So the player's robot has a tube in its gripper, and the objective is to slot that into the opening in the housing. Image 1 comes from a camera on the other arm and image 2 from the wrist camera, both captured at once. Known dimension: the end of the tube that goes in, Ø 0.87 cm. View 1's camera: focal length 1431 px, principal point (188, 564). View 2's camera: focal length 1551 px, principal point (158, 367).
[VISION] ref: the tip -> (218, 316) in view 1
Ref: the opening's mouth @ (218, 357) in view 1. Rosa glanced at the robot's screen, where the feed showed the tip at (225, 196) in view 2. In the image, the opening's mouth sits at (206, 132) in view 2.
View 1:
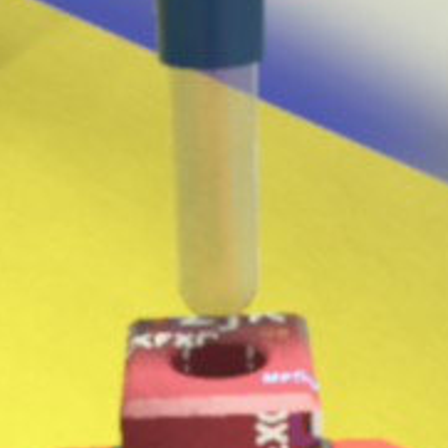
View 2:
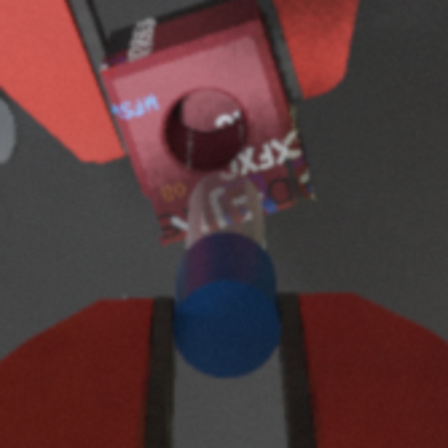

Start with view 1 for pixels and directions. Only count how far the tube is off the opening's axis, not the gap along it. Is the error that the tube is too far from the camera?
Yes

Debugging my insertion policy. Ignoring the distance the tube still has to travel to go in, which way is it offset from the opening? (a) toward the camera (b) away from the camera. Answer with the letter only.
b
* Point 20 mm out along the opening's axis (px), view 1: (212, 162)
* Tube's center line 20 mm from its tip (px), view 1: (213, 127)
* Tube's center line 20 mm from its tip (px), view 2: (225, 255)
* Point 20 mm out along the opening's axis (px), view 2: (205, 185)
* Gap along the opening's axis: 0.12 cm
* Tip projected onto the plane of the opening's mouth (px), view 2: (225, 193)
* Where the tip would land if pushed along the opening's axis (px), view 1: (218, 326)

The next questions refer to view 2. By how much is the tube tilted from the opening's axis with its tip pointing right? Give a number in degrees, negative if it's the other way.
0

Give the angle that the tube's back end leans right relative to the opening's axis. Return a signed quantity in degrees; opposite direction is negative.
0
